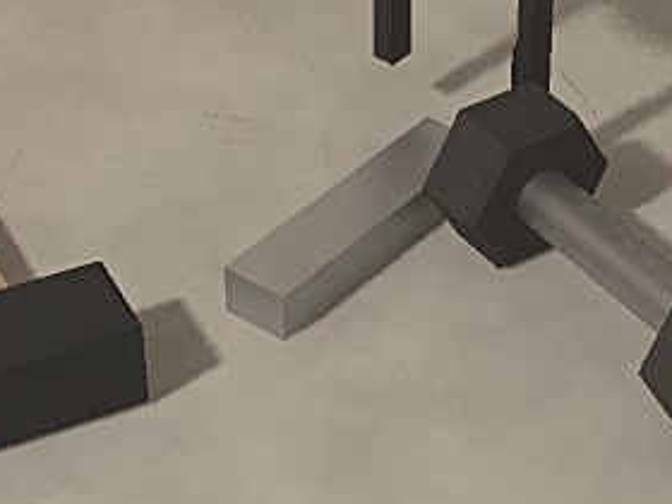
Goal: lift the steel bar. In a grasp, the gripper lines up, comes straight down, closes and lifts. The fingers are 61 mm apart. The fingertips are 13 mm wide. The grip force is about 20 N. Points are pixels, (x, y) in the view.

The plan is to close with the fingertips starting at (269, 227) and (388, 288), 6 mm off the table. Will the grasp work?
Yes.
